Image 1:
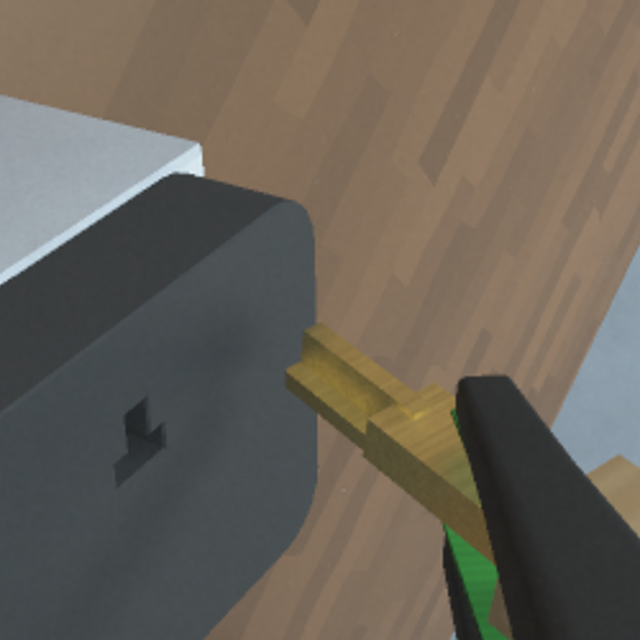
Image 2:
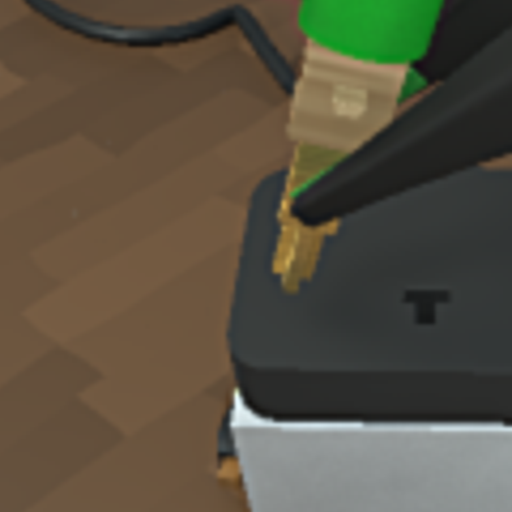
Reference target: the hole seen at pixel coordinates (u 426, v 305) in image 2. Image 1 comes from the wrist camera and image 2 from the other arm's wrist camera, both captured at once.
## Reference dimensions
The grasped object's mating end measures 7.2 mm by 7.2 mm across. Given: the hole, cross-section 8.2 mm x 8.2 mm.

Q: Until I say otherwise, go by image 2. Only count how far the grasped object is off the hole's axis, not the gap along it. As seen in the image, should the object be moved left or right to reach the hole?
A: Right
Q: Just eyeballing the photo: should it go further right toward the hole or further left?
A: It should go further right.
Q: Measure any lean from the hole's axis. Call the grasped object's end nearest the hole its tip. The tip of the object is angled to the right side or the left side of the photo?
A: It is angled to the left side.
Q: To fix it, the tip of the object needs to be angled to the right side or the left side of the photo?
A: It needs to be angled to the right side.
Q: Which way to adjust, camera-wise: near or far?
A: Near.
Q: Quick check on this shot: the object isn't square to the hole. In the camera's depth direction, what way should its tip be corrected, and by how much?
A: Away from the camera, 5°
